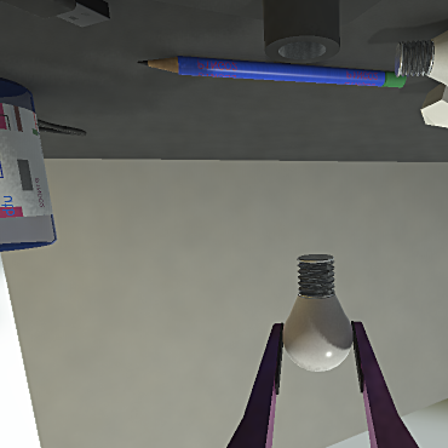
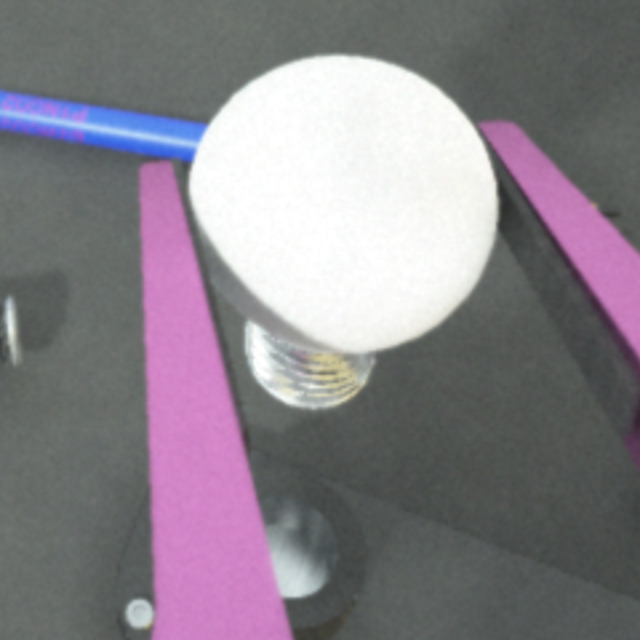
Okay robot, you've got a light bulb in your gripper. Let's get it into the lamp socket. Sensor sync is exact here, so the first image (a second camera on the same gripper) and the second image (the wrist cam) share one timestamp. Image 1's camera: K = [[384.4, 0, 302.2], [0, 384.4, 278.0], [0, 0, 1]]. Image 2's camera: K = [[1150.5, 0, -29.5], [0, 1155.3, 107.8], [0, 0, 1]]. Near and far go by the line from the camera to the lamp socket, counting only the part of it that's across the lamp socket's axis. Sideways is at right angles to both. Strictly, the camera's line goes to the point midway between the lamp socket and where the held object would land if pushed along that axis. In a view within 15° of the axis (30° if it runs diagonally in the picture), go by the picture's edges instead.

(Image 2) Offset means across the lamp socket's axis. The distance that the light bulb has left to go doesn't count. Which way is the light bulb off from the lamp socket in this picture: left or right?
left
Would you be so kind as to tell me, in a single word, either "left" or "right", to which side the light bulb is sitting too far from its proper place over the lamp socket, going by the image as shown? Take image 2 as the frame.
left
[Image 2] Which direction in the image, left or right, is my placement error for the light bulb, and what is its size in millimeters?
Left, 1.8 mm
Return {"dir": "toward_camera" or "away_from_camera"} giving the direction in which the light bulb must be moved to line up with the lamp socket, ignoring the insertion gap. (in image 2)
{"dir": "away_from_camera"}
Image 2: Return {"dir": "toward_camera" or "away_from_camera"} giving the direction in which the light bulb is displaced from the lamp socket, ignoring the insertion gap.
{"dir": "toward_camera"}
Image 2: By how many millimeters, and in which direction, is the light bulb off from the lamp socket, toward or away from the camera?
0.8 mm toward the camera
